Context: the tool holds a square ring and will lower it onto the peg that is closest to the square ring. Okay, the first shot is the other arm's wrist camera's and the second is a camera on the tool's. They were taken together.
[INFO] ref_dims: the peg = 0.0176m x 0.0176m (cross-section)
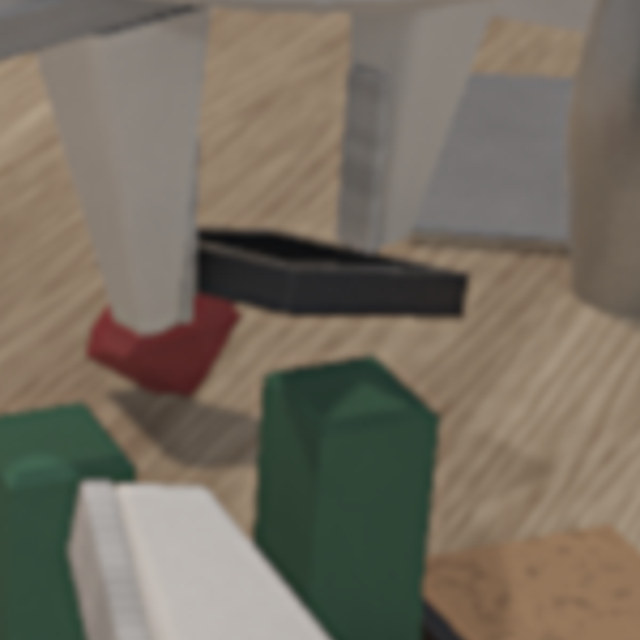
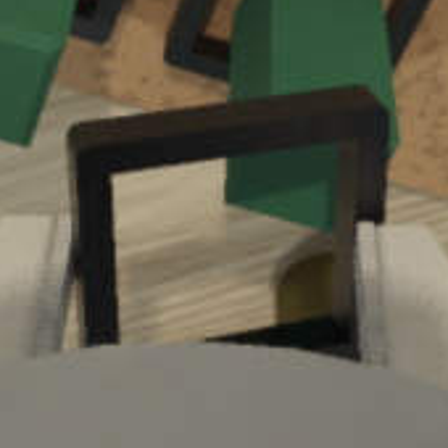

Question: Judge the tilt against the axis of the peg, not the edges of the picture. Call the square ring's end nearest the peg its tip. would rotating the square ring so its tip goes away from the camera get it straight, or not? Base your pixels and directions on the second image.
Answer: no
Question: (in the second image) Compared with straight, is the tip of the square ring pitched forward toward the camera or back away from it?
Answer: The tip is pitched back away from the camera.
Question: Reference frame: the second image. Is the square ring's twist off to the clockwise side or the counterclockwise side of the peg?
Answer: counterclockwise
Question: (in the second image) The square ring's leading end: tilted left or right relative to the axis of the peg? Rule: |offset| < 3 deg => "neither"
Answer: Left
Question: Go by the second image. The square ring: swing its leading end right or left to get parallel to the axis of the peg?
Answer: Right
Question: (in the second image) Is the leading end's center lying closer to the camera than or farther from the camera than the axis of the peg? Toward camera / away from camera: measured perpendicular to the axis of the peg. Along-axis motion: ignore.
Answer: Closer
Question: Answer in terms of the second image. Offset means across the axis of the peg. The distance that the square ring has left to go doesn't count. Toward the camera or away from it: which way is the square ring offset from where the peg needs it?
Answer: Toward
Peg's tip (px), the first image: x=350, y=386
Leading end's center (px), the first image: x=276, y=292
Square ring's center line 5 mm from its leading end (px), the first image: x=281, y=255
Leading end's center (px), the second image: x=223, y=236
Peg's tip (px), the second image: x=311, y=180
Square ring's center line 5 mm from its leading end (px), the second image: x=236, y=259
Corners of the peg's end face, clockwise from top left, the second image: x=277, y=122, x=386, y=154, x=342, y=235, x=237, y=205
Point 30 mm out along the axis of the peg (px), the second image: x=317, y=358
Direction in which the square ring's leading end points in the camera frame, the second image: [-0.32, -0.40, 0.86]
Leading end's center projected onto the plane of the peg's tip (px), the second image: x=227, y=150
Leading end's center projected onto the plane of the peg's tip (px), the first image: x=269, y=395
